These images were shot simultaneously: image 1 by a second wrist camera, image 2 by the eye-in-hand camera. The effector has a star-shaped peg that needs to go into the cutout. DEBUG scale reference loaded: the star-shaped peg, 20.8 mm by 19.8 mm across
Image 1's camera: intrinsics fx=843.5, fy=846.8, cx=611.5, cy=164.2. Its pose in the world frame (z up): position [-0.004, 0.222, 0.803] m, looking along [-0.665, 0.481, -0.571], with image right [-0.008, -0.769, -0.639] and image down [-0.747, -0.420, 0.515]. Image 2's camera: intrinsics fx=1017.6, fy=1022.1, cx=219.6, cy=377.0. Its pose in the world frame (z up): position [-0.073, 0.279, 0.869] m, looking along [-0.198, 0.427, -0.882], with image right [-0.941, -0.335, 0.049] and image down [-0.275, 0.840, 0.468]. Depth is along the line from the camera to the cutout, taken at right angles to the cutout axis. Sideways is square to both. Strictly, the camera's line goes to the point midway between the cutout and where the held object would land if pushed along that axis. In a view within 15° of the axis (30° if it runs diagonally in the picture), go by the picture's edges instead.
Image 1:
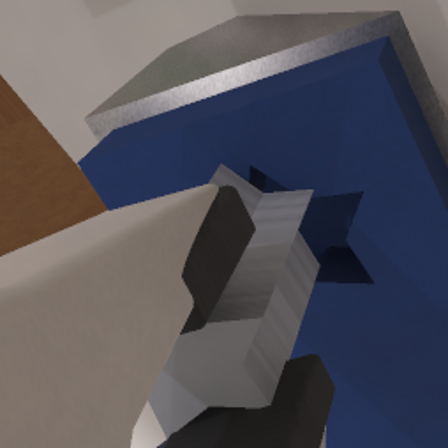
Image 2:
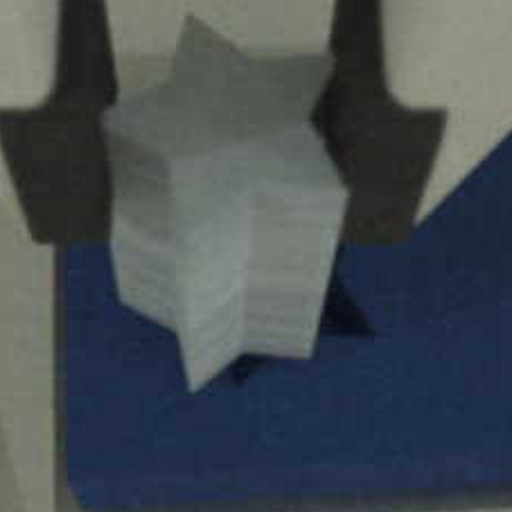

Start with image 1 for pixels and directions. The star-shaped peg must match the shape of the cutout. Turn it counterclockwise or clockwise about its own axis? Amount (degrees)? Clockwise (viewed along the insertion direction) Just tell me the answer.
Counterclockwise, 4°

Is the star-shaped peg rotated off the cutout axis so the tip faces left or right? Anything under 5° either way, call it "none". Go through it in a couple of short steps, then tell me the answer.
Tip at (253, 228)
30 mm back along its center line: (190, 357)
If it were straight, that would be at (184, 356)
The difference has a component of 5.2 px right
At about 9.34 px/mm, that's 5.2 / 9.34 = 0.6 mm
Its rear end leans asin(0.6 / 30) = 1° that way, so its tip points left
So: none

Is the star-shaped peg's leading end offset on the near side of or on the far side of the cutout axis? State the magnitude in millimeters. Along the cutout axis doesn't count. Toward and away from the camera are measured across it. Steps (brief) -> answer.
Image 1: tip at (253, 228), cutout at (294, 242)
Image 2: tip at (224, 301), cutout at (266, 275)
Let g be the gap along the axis, d the offset away from image 1's camera, and s the offset to the right in image 1
s ≈ -6.0 mm
In image 1 it looks 0.1 mm out along the axis: 0.54 g + 0.84 d + 0.03 s = 0.1
In image 2 it looks -3.2 mm out along the axis: 0.45 g - 0.55 d + 0.7 s = -3.2
Solving: g = 1.5 mm, d = -0.6 mm
So: Near side, 0.6 mm

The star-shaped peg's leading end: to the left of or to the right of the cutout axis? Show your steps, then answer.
Tip at (253, 228), cutout at (294, 242)
Gap along the axis ≈ 1.4 mm
Pushed straight in, it lands at (256, 223)
Its miss has a component of 42.2 px left
Scale that way ≈ 7.07 px/mm
Offset = 42.2 / 7.07 = 6.0 mm
So: Left
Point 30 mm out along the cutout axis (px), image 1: (237, 370)
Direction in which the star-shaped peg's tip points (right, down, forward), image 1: [-0.14, -0.42, 0.90]
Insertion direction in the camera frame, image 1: [-0.12, -0.42, 0.90]
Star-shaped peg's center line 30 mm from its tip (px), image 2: (229, 131)
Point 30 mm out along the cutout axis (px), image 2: (282, 106)
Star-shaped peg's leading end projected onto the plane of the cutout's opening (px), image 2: (224, 307)
